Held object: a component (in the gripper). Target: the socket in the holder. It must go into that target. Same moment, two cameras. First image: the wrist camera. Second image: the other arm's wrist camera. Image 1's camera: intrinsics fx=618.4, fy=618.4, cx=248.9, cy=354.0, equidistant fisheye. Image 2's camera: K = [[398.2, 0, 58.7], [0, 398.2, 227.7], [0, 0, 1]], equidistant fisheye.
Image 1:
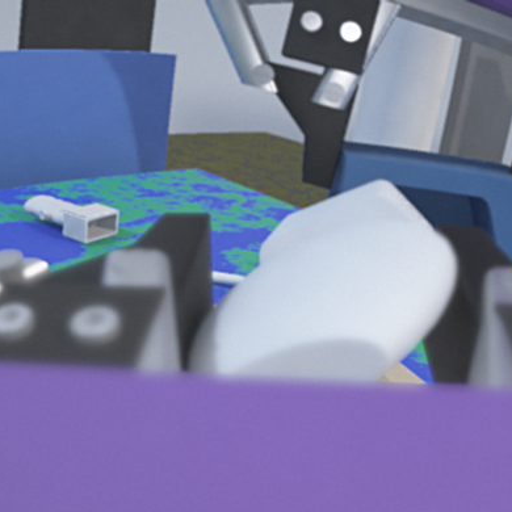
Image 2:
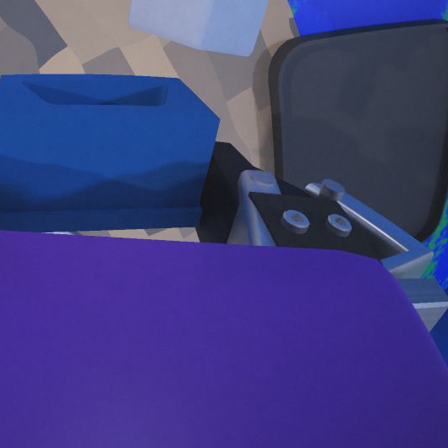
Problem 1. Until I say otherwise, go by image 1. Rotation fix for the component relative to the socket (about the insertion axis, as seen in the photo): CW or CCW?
CW
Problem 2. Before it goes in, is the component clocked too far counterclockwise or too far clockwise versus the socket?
counterclockwise
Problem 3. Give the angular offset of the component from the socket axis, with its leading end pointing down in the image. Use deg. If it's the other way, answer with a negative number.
+1
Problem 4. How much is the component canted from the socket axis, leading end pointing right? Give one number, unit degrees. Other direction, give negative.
+8
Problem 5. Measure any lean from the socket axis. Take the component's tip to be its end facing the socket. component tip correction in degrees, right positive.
-8
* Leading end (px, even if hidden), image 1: [347, 229]
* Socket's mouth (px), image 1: [434, 222]
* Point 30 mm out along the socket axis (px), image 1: [471, 262]
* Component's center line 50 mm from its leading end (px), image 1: [316, 319]
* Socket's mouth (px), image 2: [102, 91]
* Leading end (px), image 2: [200, 42]
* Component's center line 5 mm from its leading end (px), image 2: [207, 18]
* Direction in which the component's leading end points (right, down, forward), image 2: [-0.16, 0.77, 0.62]
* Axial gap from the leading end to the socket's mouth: 11.2 mm
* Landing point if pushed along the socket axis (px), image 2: [192, 93]
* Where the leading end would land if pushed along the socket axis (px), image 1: [343, 217]
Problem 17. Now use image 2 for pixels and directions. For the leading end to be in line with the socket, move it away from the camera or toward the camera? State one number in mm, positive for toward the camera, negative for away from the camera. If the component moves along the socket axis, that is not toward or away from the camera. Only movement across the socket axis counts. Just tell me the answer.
+7.4
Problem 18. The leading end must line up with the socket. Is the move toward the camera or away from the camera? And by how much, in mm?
Toward, 7.4 mm
